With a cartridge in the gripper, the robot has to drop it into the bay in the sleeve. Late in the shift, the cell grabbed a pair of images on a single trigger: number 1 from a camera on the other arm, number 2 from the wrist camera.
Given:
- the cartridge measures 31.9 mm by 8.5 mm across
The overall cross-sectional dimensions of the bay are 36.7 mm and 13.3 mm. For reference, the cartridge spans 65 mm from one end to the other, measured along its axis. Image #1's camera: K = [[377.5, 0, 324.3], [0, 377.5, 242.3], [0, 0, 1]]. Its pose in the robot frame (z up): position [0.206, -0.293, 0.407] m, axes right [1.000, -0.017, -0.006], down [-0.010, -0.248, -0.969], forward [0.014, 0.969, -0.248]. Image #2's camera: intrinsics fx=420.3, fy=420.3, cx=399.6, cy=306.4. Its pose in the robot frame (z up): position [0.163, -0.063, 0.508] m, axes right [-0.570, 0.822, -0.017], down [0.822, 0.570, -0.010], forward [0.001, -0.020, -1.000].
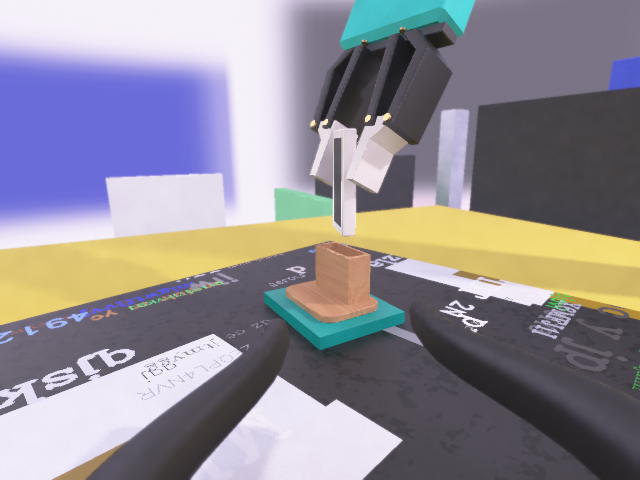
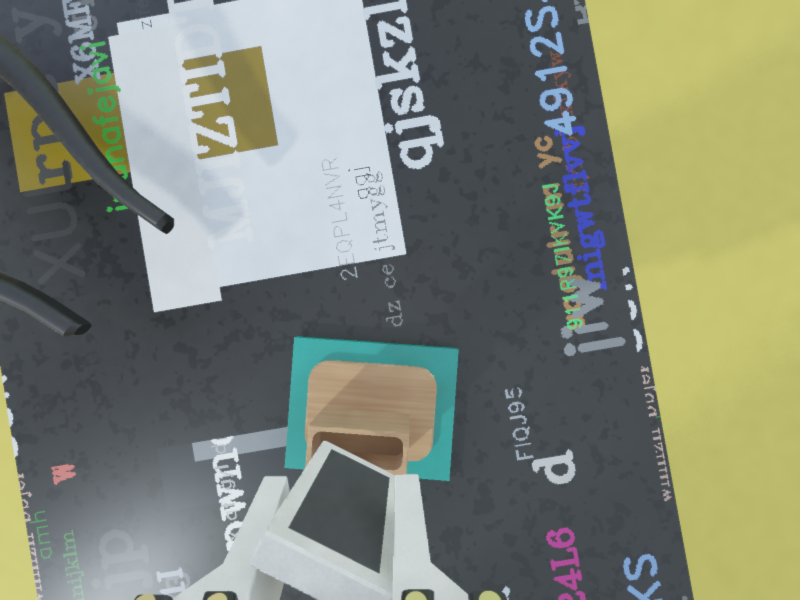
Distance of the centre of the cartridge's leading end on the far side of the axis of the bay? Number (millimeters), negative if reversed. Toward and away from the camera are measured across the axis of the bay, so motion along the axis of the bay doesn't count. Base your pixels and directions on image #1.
3
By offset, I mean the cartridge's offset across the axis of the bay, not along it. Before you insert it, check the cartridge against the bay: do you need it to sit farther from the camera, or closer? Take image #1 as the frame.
Closer
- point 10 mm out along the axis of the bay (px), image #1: (341, 234)
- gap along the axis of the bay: 12 mm
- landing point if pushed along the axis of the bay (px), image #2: (360, 457)
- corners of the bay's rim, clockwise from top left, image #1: (319, 244), (335, 242), (366, 254), (349, 257)
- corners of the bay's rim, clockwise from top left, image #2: (312, 430), (404, 437), (401, 471), (310, 463)
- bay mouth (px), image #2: (357, 450)
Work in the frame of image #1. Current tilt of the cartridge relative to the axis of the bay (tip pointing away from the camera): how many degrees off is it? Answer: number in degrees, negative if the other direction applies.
0
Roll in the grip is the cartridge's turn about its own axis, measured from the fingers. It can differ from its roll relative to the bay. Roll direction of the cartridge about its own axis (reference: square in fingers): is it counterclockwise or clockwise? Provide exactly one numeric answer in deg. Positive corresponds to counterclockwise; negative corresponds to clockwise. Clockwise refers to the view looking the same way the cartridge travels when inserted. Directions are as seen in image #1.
-27
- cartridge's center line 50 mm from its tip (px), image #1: (344, 154)
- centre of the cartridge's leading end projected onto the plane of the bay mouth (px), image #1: (343, 248)
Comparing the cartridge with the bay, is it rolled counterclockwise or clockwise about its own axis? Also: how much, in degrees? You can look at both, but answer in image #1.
clockwise, 22°
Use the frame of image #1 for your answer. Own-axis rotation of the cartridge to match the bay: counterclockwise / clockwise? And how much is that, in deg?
counterclockwise, 22°
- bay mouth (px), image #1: (341, 249)
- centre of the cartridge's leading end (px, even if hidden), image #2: (357, 468)
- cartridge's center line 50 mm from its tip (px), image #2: (333, 542)
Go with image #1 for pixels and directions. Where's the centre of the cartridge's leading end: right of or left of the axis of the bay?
right
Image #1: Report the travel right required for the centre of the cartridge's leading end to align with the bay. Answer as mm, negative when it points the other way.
-1
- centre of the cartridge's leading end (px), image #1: (343, 231)
